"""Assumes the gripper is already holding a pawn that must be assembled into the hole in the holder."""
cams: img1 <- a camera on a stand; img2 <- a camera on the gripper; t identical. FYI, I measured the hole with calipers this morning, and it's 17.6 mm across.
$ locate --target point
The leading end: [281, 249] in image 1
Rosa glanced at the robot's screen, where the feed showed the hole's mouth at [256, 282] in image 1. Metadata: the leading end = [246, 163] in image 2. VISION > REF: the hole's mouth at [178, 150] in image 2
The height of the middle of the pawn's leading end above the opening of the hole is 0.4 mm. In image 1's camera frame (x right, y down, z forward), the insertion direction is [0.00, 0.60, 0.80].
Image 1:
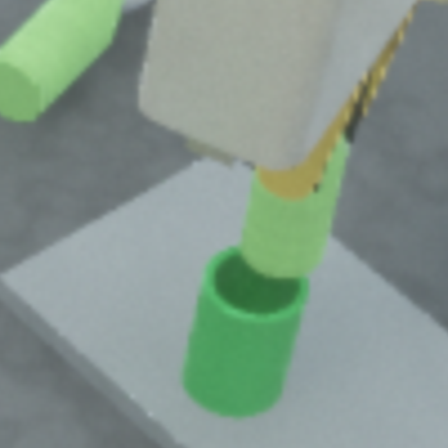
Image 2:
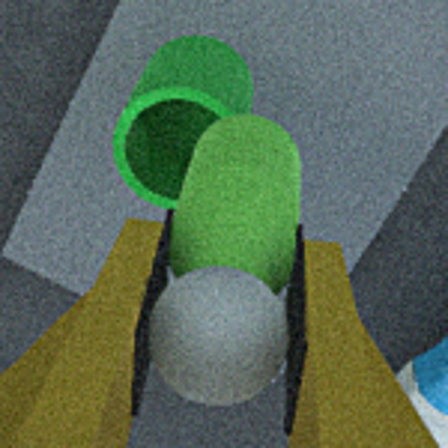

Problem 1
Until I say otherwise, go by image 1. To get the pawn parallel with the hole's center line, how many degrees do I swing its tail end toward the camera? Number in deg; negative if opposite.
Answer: -0.9
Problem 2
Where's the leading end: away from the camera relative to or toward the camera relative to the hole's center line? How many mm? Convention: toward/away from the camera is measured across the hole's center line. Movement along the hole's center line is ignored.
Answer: Away, 10 mm
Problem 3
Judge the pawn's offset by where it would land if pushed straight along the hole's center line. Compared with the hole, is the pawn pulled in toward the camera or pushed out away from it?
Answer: Pushed out
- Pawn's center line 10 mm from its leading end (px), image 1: [288, 215]
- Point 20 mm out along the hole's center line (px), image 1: [273, 213]
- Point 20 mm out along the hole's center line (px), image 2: [162, 208]
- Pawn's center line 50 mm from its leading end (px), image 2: [216, 344]
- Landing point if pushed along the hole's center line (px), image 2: [246, 162]
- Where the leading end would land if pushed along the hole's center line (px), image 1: [281, 250]
